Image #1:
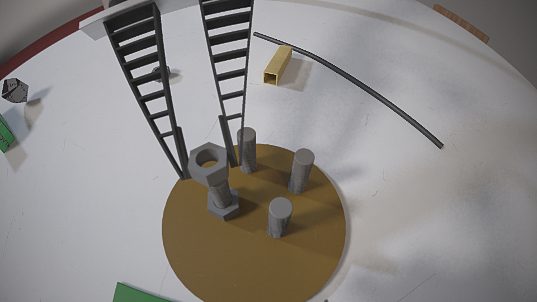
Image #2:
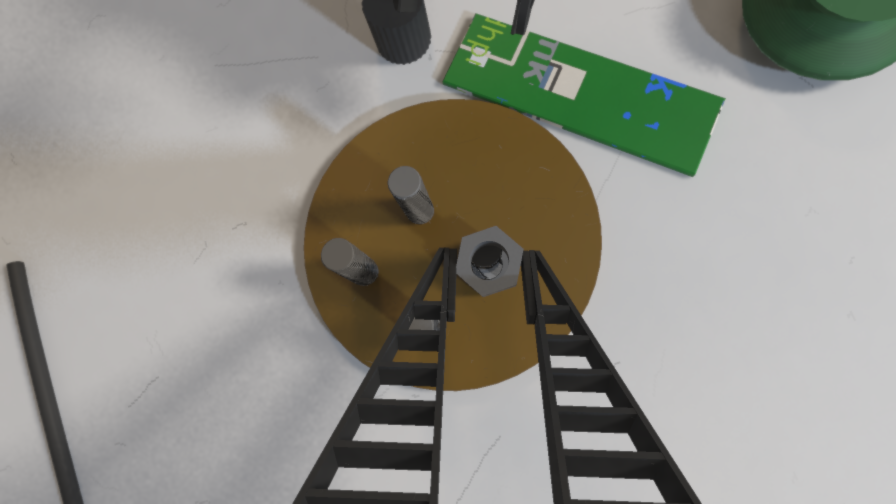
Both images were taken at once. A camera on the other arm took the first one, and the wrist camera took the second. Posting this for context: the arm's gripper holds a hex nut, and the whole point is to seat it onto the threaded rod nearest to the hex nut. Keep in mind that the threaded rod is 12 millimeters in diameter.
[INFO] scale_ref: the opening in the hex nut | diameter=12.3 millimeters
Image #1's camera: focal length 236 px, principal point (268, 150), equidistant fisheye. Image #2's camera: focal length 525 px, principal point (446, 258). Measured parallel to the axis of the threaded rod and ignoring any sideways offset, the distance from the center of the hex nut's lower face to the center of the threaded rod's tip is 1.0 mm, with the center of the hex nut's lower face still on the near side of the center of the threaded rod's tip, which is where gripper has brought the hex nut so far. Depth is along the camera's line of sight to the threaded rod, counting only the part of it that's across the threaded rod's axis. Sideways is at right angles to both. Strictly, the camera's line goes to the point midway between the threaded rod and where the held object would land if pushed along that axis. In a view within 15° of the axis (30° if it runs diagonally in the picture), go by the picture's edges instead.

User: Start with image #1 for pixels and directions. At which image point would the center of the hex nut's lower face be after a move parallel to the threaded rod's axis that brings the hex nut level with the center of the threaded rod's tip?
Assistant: (211, 171)
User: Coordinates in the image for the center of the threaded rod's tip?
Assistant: (216, 178)
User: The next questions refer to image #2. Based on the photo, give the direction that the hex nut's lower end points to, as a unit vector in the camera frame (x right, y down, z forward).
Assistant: [0.10, 0.11, 0.99]
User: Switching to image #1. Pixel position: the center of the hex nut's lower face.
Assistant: (210, 170)
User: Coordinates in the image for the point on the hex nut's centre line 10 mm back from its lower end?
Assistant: (207, 158)
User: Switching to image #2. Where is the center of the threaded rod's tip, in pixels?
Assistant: (484, 249)
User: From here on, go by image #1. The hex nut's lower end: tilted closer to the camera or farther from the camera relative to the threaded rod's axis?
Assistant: closer
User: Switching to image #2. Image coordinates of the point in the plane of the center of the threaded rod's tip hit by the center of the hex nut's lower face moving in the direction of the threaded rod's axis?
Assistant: (489, 264)
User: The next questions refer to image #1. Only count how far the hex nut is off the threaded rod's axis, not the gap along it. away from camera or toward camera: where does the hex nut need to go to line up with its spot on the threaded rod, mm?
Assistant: toward camera, 5.1 mm
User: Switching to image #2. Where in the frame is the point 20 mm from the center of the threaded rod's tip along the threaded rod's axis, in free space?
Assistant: (482, 235)
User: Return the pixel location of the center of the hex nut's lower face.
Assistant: (489, 263)
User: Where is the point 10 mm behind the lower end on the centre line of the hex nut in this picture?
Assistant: (489, 260)
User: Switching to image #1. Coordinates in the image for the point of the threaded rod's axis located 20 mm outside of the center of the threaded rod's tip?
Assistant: (209, 156)
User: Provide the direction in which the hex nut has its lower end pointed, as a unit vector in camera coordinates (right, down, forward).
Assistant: [-0.01, 0.65, 0.76]
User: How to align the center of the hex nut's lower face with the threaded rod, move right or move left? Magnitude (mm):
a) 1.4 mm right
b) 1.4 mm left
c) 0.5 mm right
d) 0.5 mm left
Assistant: a
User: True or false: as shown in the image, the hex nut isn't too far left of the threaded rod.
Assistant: False
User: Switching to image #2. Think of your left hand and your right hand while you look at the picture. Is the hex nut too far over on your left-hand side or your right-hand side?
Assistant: It's too far over on the right-hand side.
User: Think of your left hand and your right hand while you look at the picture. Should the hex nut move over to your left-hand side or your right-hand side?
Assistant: It should move over to the left-hand side.
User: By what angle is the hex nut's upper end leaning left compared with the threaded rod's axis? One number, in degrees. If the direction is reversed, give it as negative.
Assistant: 0
